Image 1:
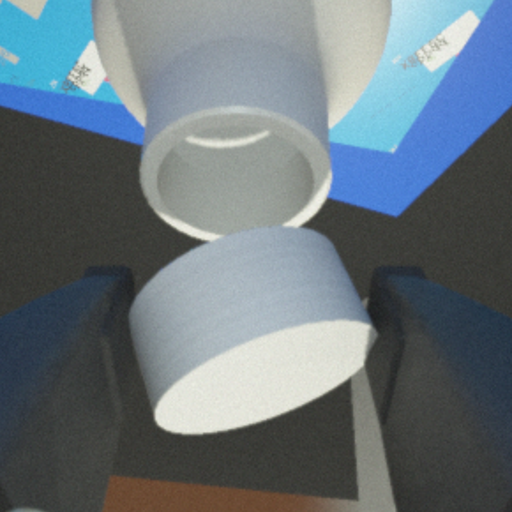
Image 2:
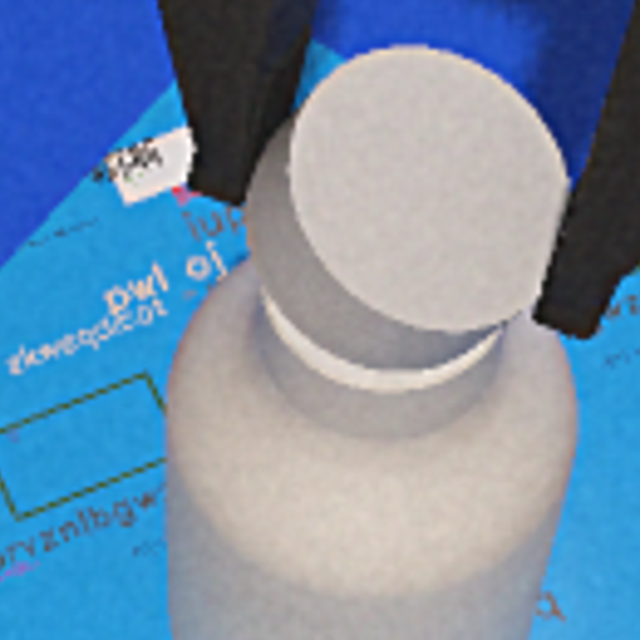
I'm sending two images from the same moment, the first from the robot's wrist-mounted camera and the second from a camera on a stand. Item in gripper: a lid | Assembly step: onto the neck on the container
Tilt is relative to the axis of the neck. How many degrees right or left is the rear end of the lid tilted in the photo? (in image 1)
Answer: 20.2° right.

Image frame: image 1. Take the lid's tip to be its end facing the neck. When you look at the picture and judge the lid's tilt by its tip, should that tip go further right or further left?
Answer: The tip should go further right.

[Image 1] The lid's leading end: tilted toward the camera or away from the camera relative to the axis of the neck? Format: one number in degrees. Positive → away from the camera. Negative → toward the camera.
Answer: 0.5

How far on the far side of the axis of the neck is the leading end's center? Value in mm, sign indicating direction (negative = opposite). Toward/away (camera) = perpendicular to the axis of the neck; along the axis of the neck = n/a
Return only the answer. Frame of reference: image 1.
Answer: 5.3

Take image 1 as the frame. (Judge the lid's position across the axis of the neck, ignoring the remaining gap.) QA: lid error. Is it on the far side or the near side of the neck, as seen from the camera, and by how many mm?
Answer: Far side, 5.3 mm

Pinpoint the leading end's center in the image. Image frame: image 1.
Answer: (233, 299)

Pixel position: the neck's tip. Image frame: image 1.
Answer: (234, 188)

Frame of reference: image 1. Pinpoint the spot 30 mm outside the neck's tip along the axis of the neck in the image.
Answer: (230, 331)

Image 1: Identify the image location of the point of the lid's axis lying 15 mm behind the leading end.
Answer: (262, 371)

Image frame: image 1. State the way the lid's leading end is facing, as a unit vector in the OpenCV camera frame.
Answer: [-0.31, -0.87, 0.38]

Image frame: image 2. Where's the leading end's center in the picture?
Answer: (381, 233)

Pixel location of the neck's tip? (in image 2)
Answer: (386, 276)

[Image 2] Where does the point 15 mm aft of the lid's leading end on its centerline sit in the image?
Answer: (424, 193)

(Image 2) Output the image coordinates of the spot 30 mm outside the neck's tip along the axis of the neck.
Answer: (399, 166)

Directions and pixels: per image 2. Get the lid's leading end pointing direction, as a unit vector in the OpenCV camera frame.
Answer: [-0.31, 0.36, 0.88]

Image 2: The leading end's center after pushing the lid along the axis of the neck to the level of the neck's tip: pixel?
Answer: (373, 307)

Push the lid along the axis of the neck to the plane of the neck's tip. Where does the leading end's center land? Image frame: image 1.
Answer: (236, 207)

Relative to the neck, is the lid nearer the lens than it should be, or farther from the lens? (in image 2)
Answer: Nearer

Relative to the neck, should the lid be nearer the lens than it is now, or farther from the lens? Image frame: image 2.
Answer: Farther
